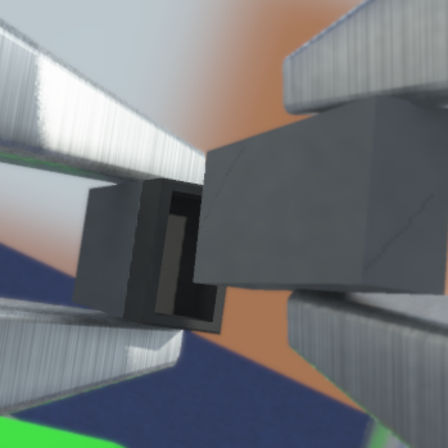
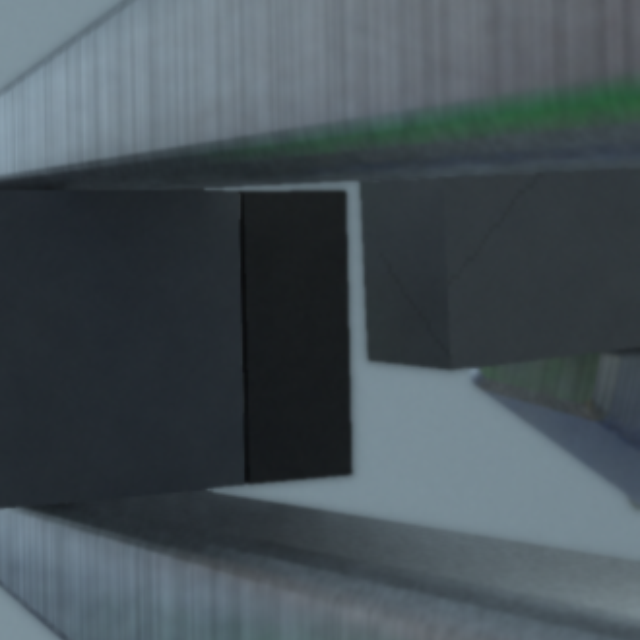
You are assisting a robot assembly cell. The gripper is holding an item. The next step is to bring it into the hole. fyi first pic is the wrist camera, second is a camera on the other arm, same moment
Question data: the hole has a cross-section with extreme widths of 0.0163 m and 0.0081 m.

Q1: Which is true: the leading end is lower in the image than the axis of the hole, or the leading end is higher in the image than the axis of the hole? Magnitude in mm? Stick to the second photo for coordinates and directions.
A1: Higher, 4.8 mm

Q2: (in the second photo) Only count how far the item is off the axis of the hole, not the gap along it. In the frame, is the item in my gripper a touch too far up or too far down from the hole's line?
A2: up

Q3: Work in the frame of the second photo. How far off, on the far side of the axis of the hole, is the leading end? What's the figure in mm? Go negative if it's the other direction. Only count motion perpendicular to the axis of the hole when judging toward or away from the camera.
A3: 0.2

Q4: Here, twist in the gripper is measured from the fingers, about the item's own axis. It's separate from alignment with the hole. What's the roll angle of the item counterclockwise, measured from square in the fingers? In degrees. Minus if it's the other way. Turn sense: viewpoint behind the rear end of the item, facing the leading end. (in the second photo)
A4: -10

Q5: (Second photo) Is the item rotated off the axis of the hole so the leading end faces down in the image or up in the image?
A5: Down

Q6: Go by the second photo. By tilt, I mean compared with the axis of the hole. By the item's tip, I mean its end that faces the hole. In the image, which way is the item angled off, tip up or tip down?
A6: Tip down

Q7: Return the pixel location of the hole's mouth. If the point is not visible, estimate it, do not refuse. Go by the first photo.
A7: [192, 256]

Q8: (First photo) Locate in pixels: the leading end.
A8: [230, 220]

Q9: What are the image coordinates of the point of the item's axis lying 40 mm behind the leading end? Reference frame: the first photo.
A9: [409, 194]

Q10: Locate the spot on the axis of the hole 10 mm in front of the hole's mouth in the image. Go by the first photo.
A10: [220, 259]

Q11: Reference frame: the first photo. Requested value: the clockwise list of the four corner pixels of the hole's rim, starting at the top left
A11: [172, 190], [229, 200], [212, 322], [154, 314]

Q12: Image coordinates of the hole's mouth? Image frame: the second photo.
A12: [295, 328]

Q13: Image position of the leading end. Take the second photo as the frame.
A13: [402, 257]

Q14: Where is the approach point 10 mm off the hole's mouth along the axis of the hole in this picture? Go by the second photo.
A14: [403, 323]

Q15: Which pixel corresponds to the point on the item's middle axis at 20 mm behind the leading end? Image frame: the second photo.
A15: [596, 240]

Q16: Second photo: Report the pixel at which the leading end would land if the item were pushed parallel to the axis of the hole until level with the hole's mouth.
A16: [290, 260]

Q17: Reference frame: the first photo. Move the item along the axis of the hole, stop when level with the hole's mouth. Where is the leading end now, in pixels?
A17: [200, 221]
